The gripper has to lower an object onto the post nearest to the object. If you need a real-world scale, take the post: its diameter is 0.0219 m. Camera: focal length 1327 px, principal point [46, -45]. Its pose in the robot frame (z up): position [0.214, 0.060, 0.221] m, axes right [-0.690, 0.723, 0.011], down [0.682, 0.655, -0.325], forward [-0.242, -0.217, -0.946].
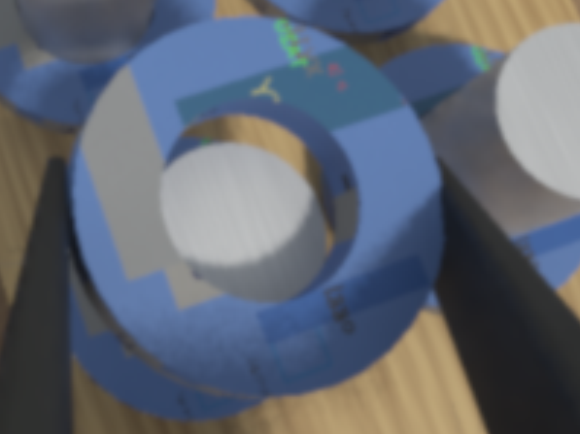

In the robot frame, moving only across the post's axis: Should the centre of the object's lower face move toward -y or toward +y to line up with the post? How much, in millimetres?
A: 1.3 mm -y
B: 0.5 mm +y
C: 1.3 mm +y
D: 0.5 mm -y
C
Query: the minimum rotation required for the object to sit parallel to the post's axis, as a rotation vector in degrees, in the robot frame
[4, 4, 0]
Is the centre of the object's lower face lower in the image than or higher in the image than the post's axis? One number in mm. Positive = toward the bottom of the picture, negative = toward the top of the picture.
-2.7
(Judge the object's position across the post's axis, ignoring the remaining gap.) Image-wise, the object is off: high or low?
High
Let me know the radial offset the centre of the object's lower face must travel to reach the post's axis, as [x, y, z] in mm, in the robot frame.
[2.4, 1.3, 0.0]
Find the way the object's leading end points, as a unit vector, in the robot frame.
[0.07, -0.07, -1.00]
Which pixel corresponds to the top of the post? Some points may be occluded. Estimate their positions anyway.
[233, 235]
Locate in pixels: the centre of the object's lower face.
[241, 209]
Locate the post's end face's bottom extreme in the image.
[237, 332]
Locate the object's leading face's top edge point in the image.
[232, 37]
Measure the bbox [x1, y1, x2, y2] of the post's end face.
[140, 143, 326, 332]
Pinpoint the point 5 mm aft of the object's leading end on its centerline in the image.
[252, 203]
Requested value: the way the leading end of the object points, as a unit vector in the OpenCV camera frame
[-0.11, 0.33, 0.94]
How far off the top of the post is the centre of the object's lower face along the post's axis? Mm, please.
Can't tell exactly from nearly end-on: roughly 0 to 8 mm. A look from the side would help.
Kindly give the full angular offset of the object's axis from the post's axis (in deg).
6°
